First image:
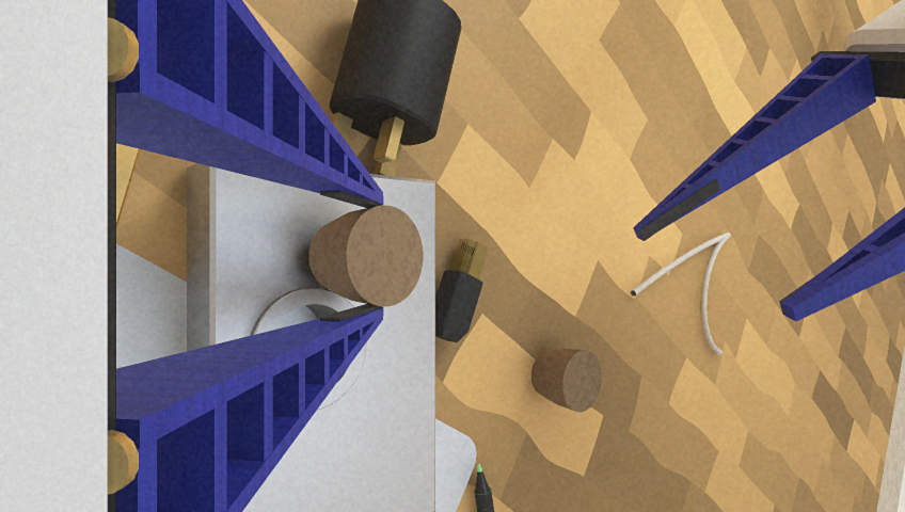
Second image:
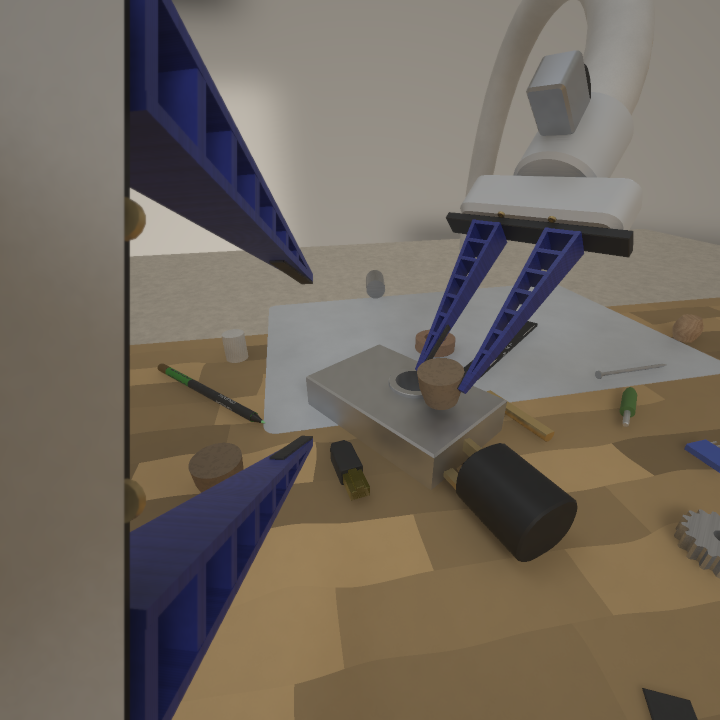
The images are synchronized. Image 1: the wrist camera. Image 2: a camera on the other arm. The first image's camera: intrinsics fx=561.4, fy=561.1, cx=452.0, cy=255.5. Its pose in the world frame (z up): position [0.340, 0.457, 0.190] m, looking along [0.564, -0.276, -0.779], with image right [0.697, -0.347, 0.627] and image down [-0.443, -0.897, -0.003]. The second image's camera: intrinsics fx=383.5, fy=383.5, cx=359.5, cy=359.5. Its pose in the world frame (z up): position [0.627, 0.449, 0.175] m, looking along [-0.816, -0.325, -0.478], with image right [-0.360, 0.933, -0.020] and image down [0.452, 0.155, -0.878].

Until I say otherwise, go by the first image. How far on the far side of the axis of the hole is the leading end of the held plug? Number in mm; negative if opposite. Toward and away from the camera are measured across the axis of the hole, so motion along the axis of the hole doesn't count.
+2.7
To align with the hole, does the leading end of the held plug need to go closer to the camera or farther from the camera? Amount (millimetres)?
2.7 mm closer
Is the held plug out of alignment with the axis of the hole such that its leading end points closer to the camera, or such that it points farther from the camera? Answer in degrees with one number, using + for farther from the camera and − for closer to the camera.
-9
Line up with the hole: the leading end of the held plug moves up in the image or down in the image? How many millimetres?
29.6 mm down
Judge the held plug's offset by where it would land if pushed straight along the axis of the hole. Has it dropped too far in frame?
No
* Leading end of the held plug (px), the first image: (338, 256)
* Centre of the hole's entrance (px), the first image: (312, 349)
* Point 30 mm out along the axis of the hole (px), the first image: (362, 364)
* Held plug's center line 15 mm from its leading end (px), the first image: (369, 256)
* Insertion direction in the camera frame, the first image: [-0.63, 0.00, 0.78]
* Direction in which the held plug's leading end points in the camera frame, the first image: [-0.74, 0.00, 0.67]
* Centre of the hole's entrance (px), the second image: (415, 380)
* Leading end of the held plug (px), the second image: (441, 398)
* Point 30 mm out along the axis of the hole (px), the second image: (417, 343)
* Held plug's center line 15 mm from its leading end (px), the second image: (440, 380)
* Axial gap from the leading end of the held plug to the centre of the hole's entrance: 1.9 mm
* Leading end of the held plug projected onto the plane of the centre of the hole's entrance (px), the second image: (440, 401)
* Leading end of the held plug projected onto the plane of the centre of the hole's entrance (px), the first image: (335, 256)
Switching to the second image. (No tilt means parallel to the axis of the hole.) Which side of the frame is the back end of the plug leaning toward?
Left
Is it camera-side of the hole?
Yes.
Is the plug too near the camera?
Yes
